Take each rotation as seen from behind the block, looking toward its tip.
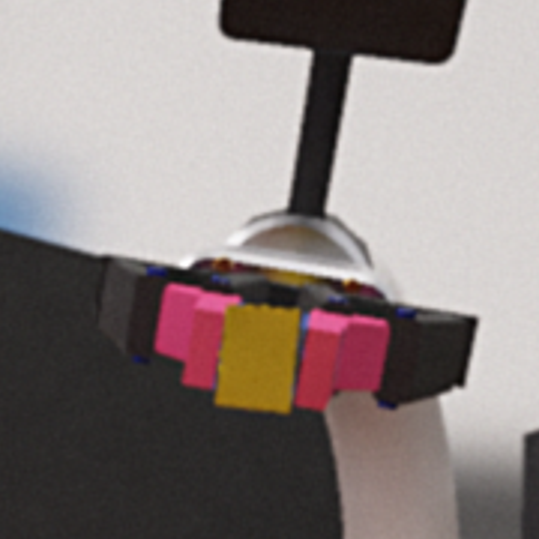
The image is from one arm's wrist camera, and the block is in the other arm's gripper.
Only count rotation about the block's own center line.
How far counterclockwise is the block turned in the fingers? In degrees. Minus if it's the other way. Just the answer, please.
-4
